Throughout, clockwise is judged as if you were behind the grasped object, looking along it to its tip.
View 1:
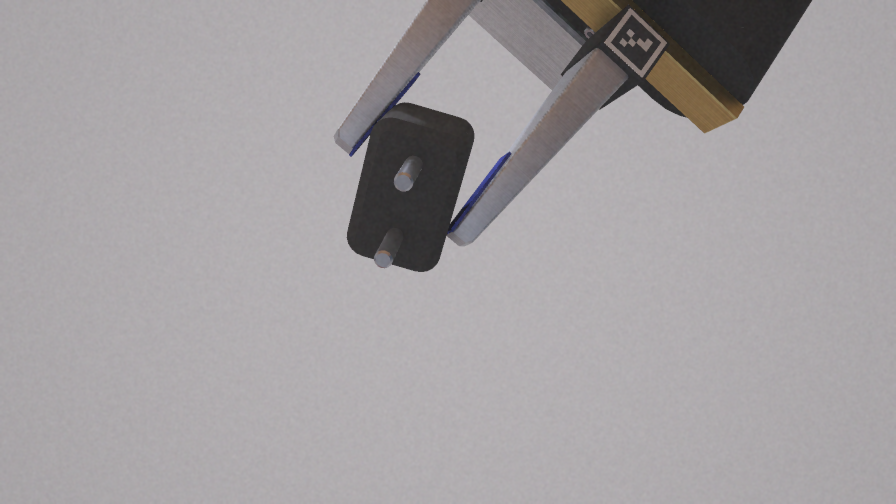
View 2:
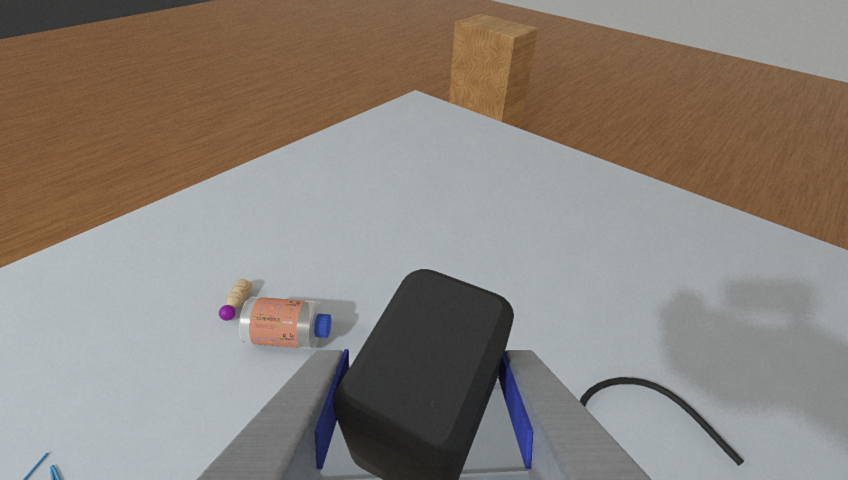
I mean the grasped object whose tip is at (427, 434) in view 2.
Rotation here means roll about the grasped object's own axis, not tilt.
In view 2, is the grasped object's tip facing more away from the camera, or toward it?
Away

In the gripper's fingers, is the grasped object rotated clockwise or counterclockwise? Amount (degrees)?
25° clockwise
